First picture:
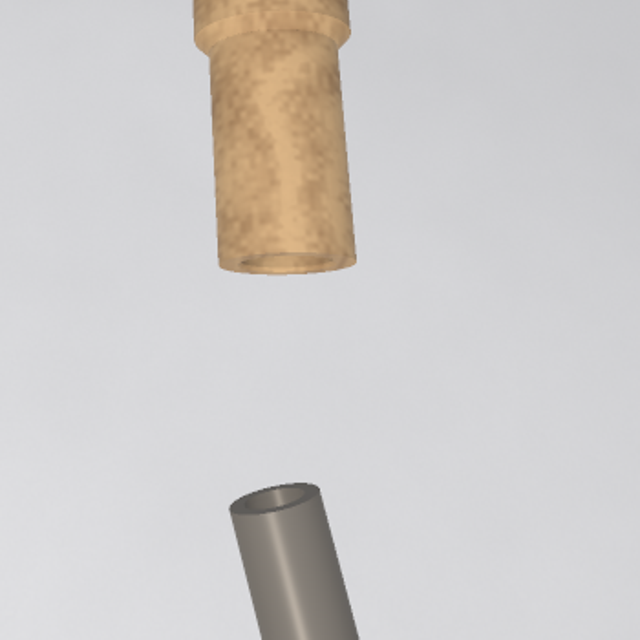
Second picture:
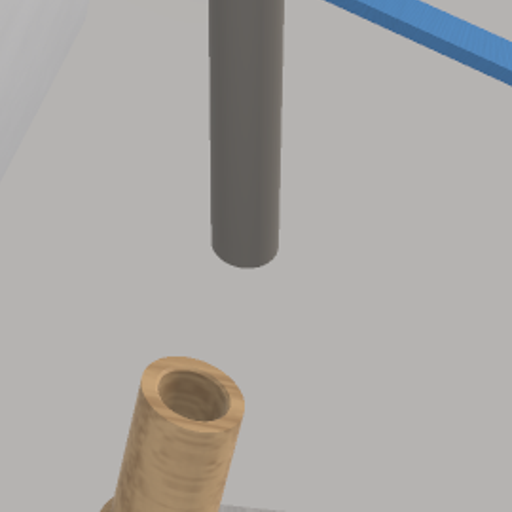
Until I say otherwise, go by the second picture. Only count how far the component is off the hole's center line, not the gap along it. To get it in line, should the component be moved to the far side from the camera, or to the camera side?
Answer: To the camera side, 3 mm.

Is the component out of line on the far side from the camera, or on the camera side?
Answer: On the far side from the camera, 3 mm.

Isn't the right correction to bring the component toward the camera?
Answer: Yes

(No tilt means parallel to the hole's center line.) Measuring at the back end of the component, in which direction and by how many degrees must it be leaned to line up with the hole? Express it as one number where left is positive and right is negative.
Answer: -10°

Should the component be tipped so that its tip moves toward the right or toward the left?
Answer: Its tip should move toward the left.

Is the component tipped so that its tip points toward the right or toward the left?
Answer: Its tip points toward the right.

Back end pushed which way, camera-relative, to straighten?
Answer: Away from the camera.

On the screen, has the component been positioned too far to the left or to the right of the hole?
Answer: It has been positioned too far to the right.

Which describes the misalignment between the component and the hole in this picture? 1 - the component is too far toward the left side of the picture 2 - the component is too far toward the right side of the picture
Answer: 2
